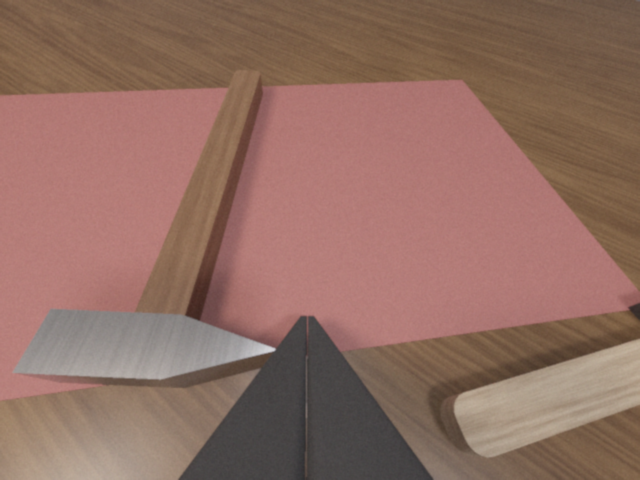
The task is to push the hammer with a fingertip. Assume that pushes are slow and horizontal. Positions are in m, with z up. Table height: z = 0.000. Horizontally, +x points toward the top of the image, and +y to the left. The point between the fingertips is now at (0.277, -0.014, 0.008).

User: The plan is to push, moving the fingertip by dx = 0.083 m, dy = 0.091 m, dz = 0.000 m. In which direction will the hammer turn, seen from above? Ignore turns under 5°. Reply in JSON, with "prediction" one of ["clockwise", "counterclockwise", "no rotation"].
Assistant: {"prediction": "counterclockwise"}

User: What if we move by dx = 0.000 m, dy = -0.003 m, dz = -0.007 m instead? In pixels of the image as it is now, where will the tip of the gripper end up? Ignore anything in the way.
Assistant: (313, 333)

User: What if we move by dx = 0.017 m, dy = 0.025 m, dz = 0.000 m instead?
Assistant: (248, 287)
